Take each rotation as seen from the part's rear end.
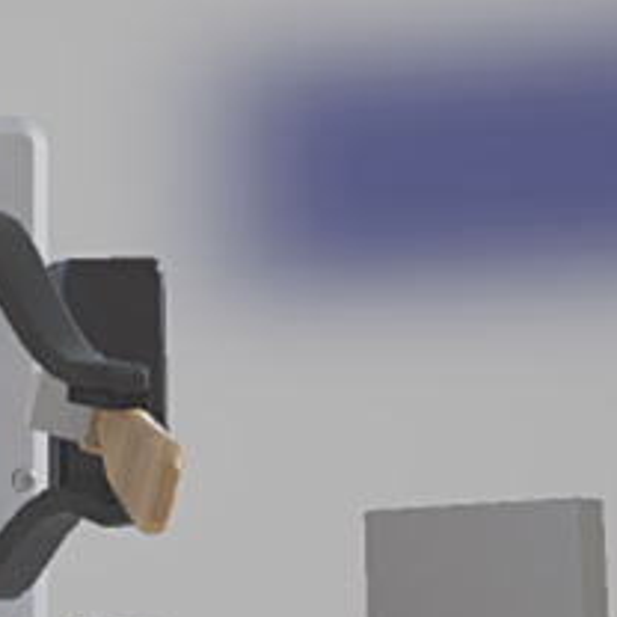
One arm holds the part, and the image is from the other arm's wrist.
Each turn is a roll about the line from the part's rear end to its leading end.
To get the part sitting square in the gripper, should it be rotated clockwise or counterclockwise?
clockwise
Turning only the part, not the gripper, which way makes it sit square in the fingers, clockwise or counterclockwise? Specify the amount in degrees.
14° clockwise
